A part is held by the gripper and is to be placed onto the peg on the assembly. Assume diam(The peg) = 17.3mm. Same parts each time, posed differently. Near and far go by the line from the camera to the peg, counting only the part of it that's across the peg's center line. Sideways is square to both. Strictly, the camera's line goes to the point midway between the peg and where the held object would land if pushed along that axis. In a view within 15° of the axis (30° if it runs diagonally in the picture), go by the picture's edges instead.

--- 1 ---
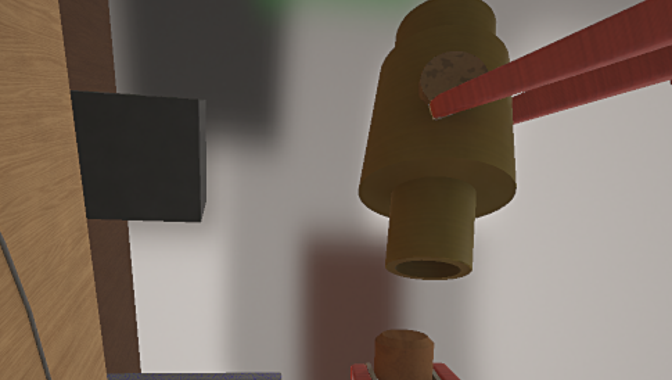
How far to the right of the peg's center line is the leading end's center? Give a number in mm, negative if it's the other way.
5.5
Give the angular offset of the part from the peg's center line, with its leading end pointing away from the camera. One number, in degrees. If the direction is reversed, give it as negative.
-22
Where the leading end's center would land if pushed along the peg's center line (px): (423, 335)

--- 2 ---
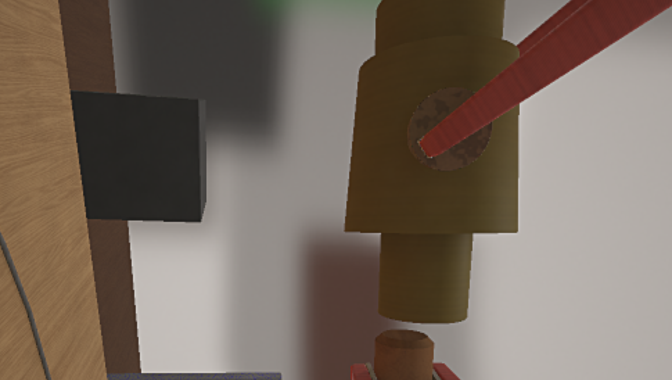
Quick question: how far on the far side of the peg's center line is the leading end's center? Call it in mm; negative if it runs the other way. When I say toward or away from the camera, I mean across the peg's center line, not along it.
-5.4
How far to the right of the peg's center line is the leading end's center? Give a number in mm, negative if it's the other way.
4.4
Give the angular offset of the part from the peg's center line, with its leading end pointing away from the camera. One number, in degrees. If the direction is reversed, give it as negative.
0
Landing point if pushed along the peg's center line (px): (419, 340)

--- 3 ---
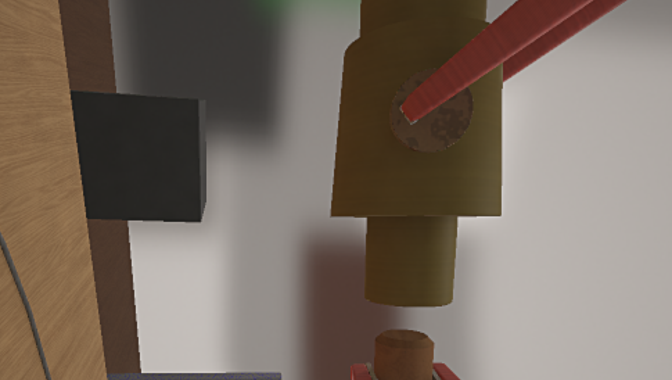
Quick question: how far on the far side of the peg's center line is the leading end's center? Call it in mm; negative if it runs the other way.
-5.4
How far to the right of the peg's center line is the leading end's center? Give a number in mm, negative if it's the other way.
0.3
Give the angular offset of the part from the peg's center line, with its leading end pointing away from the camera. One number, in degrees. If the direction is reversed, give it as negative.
0
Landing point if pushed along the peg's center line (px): (405, 339)

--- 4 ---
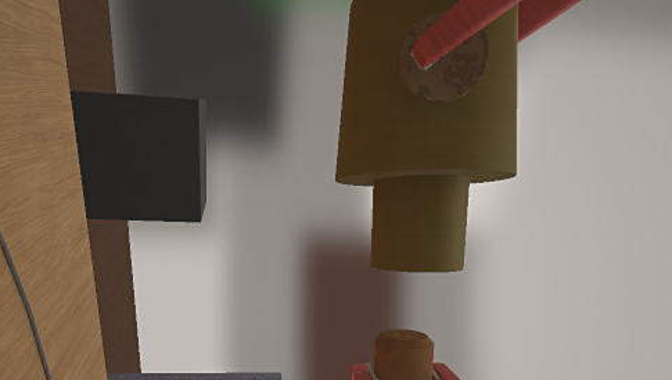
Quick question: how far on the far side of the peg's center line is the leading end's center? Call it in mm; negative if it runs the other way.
-9.1
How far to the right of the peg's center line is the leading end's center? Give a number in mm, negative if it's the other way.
2.1
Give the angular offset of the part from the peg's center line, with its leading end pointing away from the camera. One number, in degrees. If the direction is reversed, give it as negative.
0
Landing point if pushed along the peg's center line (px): (411, 343)

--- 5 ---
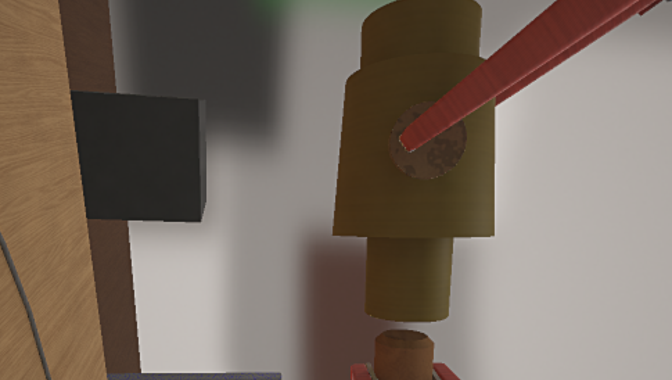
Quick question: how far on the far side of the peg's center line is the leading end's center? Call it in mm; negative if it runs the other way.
0.0
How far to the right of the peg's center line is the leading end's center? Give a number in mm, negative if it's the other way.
0.0
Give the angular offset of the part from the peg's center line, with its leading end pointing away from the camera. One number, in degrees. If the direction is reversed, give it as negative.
0
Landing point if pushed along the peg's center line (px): (404, 334)

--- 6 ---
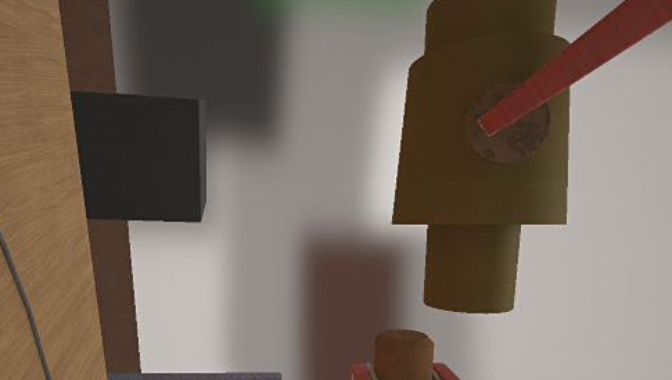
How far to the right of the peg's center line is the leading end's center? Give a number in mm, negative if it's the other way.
16.8
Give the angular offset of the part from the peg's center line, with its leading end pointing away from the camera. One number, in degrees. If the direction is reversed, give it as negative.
0
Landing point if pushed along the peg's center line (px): (464, 337)

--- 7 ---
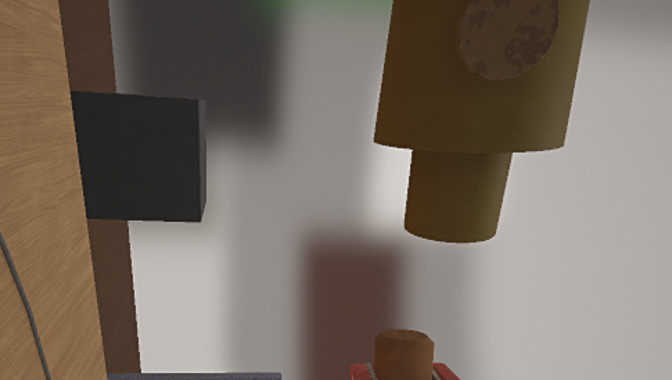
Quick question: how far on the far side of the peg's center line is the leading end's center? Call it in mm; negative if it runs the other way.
-1.5
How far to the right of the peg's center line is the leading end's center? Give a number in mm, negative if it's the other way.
10.4
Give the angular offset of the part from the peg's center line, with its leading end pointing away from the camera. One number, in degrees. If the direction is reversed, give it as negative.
16
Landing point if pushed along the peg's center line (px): (441, 338)

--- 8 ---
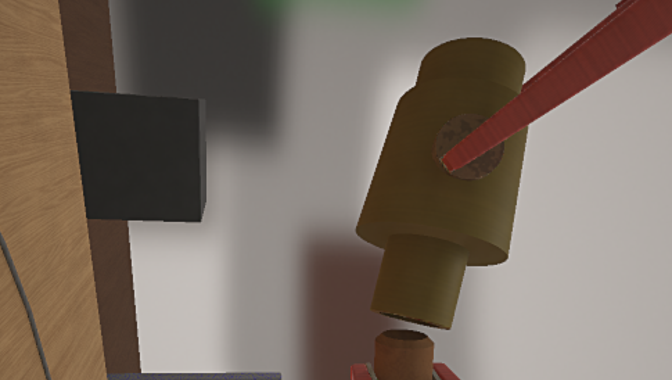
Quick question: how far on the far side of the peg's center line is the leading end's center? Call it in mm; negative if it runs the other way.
1.3
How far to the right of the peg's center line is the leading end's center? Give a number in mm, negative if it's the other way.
1.1
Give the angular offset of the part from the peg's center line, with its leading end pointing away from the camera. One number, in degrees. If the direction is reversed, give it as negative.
-16
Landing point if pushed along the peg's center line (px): (408, 333)
